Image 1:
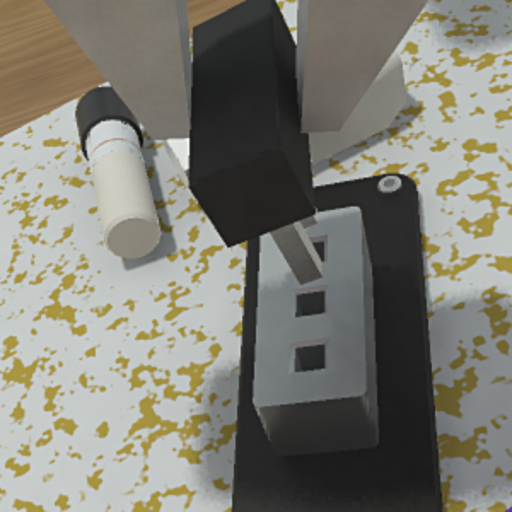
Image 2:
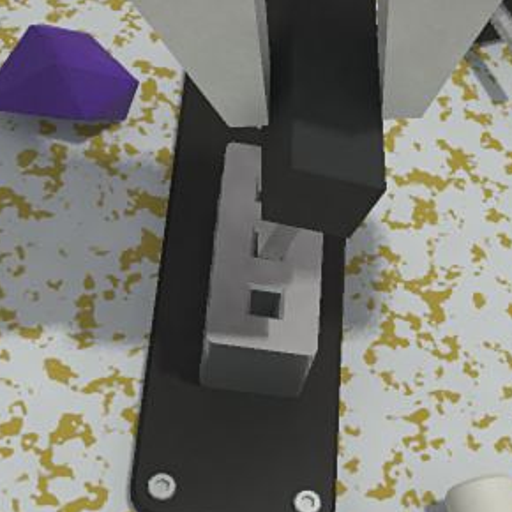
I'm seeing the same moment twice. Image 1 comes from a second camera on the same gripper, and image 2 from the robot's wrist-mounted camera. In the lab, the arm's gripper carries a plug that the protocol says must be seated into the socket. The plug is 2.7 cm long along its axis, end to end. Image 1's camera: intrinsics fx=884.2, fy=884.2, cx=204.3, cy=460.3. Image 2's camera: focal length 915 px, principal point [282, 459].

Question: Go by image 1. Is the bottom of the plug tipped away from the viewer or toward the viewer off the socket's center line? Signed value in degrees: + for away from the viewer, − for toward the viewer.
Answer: -4

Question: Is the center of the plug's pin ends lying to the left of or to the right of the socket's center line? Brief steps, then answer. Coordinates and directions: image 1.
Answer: Bottom at [306, 219], socket at [309, 301]
Gap along the axis ≈ 17.6 mm
Pushed straight in, it lands at [325, 292]
Its miss has a component of 17.8 px to the right
Scale that way ≈ 5.76 px/mm
Offset = 17.8 / 5.76 = 3.1 mm
Answer: Right

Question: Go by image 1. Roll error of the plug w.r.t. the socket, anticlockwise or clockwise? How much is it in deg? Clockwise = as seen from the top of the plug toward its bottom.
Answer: Anticlockwise, 5°

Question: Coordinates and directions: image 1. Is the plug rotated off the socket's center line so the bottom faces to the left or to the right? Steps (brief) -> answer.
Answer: Bottom at [306, 219]
20 mm back along its center line: [253, 121]
If it were straight, that would be at [279, 117]
The difference has a component of 26.0 px to the left
At about 7.14 px/mm, that's 26.0 / 7.14 = 3.6 mm
Its top leans asin(3.6 / 20) = 10° that way, so its bottom points to the right
Answer: Right

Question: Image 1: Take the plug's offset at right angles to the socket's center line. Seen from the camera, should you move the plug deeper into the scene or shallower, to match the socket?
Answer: Shallower

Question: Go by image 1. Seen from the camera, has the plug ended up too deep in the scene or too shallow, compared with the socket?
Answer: Too deep
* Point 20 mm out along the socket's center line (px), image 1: [285, 218]
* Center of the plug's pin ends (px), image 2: [268, 183]
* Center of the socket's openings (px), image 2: [270, 244]
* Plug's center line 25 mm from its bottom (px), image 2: [329, 74]
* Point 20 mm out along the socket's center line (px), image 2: [289, 168]
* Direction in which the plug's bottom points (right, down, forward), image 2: [-0.35, 0.32, 0.88]
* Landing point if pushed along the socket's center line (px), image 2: [253, 248]

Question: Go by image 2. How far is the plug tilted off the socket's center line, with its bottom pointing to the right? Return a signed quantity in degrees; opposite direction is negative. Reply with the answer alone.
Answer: -11

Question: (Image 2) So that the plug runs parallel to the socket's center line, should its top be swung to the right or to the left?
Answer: Left
